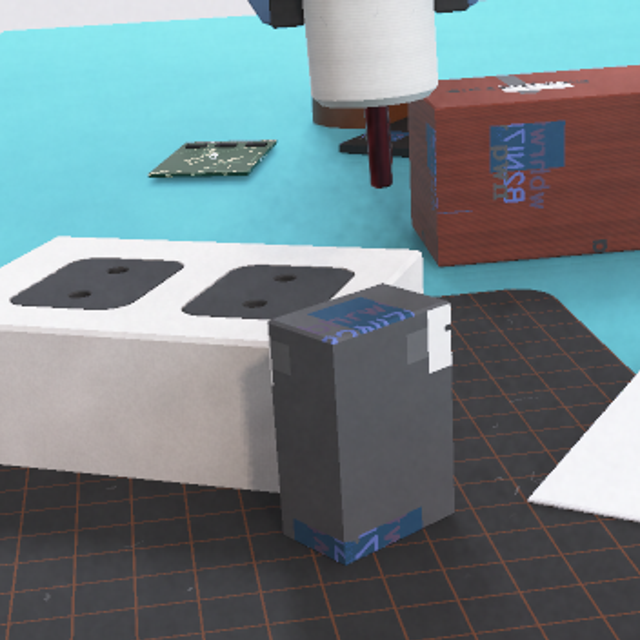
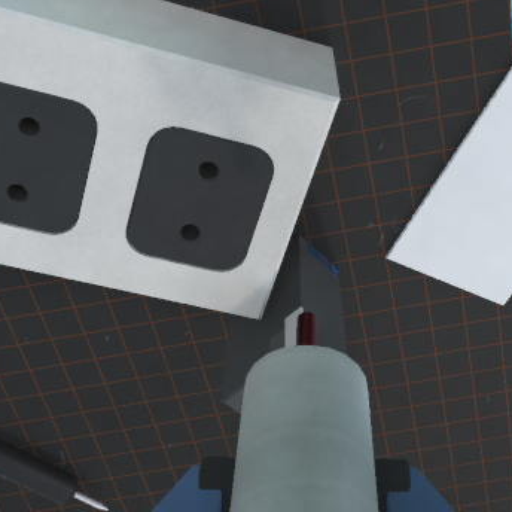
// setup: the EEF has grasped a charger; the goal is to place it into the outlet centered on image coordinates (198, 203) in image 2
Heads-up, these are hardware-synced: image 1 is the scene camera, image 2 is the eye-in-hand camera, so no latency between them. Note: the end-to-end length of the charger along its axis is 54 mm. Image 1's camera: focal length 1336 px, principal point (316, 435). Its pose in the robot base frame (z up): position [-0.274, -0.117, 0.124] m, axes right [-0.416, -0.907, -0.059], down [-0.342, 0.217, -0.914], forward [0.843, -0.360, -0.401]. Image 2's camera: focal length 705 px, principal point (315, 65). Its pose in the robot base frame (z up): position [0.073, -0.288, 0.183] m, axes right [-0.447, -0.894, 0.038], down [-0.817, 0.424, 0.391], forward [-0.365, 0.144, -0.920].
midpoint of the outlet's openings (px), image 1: (270, 290)
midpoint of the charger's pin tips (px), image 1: (382, 176)
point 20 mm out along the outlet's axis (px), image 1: (263, 203)
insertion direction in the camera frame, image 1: [0.06, 0.91, 0.40]
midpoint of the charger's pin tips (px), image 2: (306, 351)
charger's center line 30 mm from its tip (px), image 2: (304, 474)
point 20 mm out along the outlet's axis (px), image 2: (188, 254)
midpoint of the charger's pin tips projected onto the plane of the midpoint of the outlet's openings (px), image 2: (303, 266)
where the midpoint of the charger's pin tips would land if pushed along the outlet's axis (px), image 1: (387, 314)

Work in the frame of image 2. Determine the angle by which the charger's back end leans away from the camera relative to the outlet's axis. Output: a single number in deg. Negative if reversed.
-0.8

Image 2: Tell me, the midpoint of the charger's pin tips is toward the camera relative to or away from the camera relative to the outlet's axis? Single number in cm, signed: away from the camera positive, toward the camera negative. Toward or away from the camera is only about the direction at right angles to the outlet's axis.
+1.77

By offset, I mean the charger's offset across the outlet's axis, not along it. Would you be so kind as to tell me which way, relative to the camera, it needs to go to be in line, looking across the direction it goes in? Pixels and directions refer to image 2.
Toward the camera

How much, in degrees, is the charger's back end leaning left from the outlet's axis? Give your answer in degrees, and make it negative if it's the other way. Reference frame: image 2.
+2.1

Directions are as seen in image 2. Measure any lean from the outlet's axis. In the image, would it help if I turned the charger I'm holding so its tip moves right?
No

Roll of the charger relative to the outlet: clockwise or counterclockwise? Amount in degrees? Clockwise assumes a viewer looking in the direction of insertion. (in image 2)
counterclockwise, 16.5 degrees
